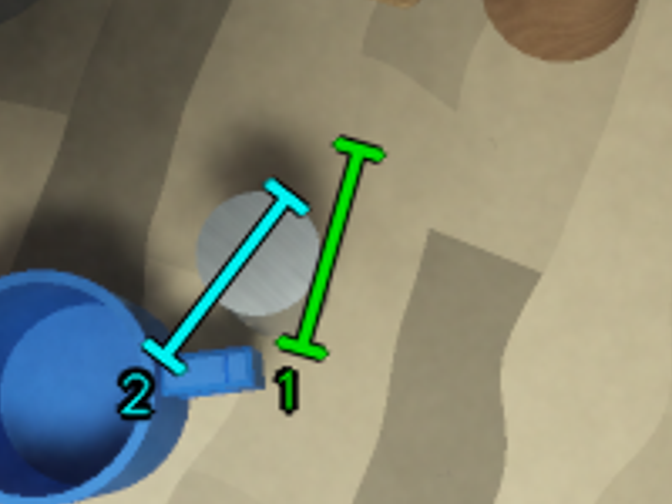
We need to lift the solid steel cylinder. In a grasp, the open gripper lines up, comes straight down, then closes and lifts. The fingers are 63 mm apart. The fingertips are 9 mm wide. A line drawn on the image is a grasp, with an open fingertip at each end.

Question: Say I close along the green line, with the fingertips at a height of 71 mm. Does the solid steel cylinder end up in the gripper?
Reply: No
